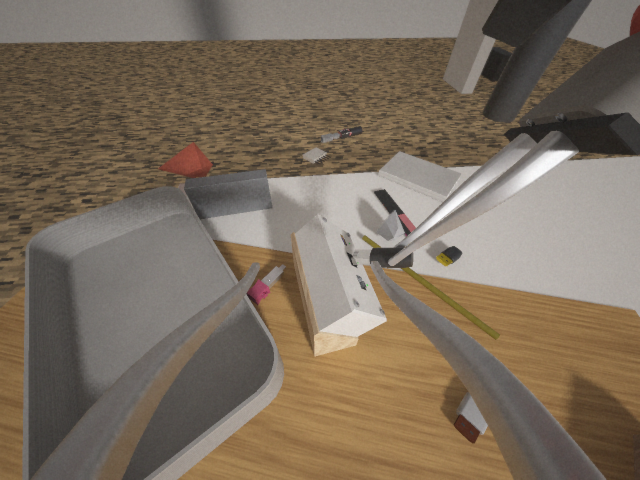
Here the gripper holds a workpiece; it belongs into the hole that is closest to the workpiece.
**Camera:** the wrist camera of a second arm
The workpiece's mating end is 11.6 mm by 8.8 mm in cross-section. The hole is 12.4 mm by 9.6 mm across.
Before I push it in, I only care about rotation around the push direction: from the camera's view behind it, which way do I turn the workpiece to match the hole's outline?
Counterclockwise

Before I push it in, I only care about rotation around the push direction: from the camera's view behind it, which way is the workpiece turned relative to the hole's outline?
Clockwise

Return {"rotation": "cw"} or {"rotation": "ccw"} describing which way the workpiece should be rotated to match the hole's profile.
{"rotation": "ccw"}

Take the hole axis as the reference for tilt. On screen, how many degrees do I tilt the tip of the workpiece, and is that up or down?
34°, down
